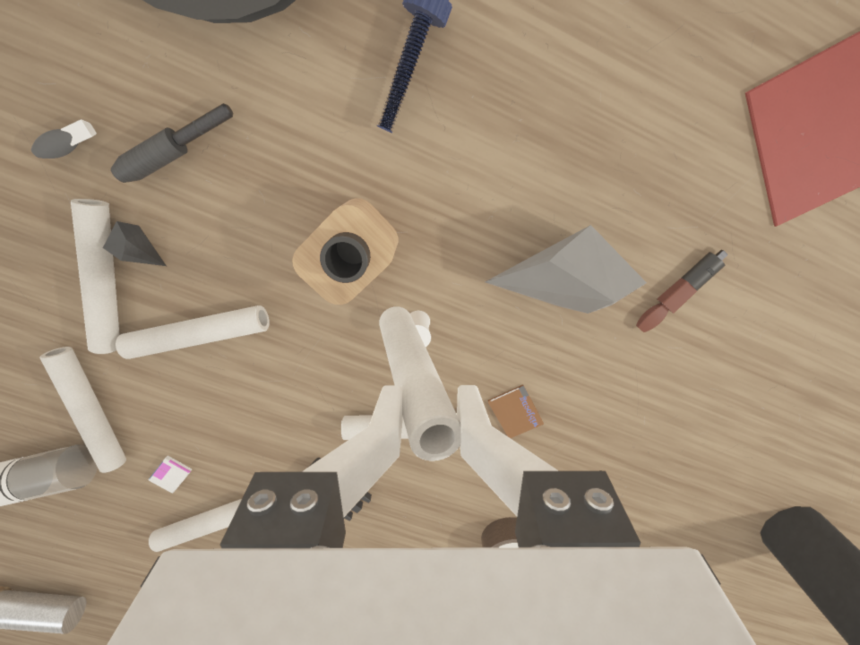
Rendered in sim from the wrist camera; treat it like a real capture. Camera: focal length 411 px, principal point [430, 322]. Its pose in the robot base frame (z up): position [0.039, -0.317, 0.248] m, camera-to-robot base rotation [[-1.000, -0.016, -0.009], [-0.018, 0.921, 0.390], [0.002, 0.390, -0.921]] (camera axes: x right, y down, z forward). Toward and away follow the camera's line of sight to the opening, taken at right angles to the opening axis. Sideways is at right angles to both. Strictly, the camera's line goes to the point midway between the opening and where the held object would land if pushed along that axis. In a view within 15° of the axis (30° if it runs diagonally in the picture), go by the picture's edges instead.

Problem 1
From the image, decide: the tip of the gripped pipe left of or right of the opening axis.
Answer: Right
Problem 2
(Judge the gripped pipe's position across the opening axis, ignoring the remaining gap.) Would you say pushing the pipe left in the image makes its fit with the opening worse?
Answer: No
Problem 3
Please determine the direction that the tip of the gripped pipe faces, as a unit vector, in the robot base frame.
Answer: [0.21, 0.01, -0.98]
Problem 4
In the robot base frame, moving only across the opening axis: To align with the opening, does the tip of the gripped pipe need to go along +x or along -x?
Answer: +x
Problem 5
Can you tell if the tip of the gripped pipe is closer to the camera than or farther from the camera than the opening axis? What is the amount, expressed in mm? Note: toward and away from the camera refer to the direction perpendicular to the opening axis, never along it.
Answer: 12.8 mm farther
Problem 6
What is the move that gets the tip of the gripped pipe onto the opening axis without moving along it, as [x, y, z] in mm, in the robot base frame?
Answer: [23.5, -24.1, 0.0]
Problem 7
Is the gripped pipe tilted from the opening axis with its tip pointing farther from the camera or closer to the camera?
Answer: Farther
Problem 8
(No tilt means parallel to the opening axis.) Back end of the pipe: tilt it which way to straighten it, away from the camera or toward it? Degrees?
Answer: Away from the camera, 5°
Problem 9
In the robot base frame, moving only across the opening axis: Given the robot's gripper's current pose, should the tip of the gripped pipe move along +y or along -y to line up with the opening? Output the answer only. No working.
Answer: -y
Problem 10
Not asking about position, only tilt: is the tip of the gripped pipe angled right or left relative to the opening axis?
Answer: Left
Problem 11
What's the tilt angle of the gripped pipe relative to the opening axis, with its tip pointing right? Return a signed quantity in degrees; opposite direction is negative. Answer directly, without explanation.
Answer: -11
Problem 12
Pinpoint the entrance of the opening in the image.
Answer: [343, 260]
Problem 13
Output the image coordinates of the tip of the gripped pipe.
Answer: [395, 322]
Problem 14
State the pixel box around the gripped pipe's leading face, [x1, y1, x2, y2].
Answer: [379, 306, 411, 337]
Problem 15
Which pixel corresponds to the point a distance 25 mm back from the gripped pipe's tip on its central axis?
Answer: [404, 346]
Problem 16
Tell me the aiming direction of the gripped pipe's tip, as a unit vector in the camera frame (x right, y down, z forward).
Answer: [-0.21, -0.38, 0.90]
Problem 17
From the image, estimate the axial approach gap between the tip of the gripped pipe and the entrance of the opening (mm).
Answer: 12.0
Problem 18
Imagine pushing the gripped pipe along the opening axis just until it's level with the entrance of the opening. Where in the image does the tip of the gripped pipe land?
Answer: [397, 312]
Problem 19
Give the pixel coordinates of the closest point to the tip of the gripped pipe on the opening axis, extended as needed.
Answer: [338, 267]
